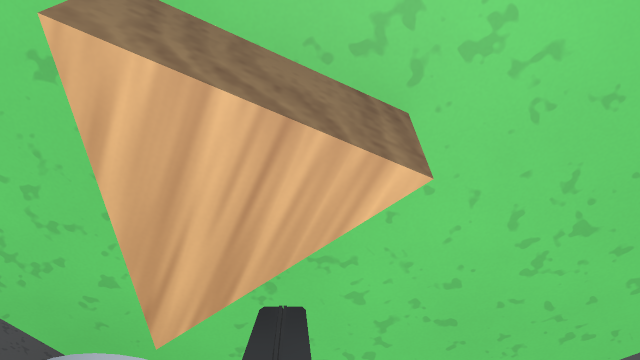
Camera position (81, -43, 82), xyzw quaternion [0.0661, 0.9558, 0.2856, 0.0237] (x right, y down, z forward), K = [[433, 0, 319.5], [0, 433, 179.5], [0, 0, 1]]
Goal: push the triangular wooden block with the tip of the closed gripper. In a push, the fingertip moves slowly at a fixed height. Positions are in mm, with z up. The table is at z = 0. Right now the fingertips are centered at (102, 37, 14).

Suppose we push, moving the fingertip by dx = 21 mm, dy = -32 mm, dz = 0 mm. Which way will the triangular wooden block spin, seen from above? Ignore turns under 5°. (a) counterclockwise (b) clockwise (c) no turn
b
